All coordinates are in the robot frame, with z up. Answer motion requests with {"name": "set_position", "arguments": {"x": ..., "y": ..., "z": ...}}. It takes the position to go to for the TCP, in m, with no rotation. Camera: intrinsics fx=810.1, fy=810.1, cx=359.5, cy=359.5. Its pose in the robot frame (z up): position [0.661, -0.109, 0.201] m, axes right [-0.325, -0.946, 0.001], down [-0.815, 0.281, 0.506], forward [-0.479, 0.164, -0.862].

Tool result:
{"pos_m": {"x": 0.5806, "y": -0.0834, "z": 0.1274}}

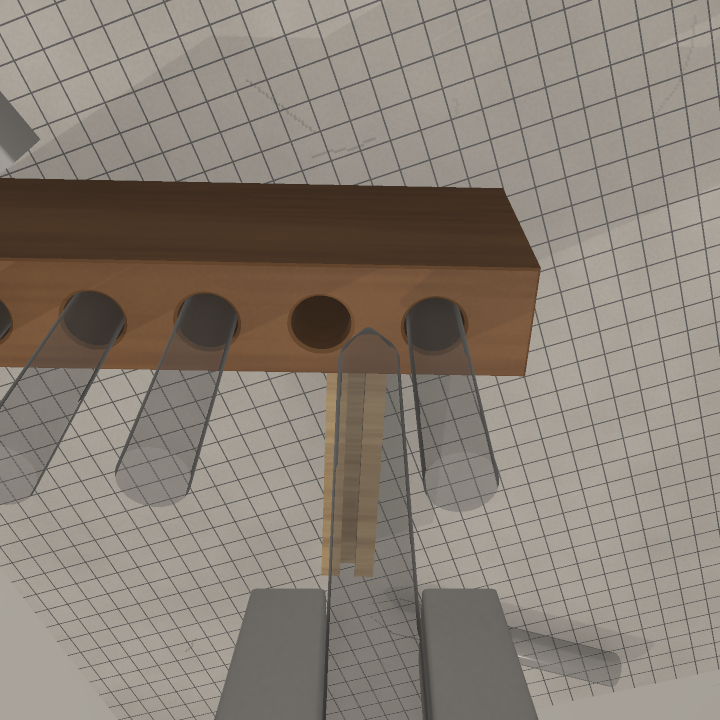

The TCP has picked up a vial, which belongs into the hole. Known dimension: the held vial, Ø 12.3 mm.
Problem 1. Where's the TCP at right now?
{"x": 0.5806, "y": -0.0834, "z": 0.1274}
